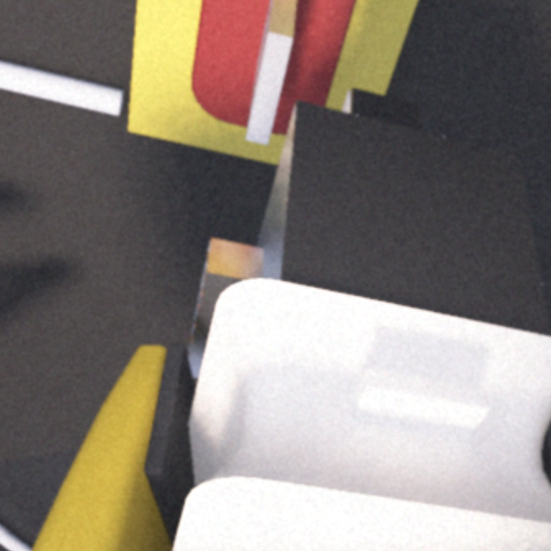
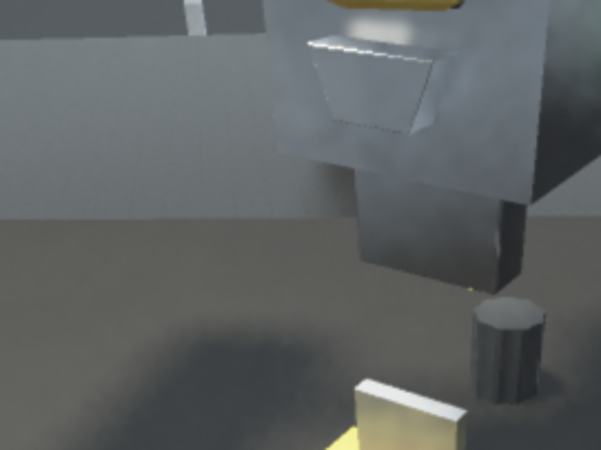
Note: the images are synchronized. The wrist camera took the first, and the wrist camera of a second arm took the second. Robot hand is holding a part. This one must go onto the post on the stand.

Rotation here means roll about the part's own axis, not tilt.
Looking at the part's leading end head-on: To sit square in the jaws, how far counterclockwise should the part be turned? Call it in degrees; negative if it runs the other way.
-16
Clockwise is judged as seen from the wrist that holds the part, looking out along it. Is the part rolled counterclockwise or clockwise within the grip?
Clockwise
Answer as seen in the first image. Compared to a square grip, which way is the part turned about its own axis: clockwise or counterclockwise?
Clockwise
